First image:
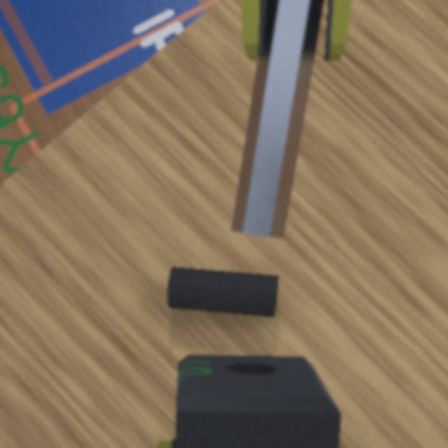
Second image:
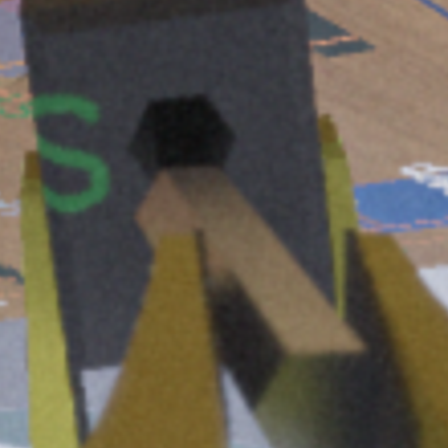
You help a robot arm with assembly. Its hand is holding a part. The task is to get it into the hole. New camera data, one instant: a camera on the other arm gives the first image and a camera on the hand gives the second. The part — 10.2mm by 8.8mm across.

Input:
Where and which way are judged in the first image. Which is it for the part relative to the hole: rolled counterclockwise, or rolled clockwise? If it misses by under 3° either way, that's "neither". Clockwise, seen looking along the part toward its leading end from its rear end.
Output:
clockwise
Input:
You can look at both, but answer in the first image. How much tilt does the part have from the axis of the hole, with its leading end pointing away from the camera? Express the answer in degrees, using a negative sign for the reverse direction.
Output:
-3
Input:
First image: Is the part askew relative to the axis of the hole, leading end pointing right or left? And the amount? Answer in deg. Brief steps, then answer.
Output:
Leading end at (257, 234)
30 mm back along its center line: (284, 66)
If it were straight, that would be at (264, 63)
The difference has a component of 21.0 px right
At about 5.56 px/mm, that's 21.0 / 5.56 = 3.8 mm
Its rear end leans asin(3.8 / 30) = 7° that way, so its leading end points left
Answer: left, 7°
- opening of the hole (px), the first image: (251, 368)
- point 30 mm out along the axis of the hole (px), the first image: (258, 212)
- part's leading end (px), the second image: (190, 214)
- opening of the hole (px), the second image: (181, 143)
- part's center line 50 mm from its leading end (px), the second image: (302, 379)
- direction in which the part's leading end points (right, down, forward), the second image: [-0.10, -0.28, 0.96]
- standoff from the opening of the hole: 25.9 mm
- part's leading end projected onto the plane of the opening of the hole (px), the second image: (181, 139)
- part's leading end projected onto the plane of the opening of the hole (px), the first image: (251, 368)
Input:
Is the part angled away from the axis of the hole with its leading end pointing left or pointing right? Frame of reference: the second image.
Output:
left
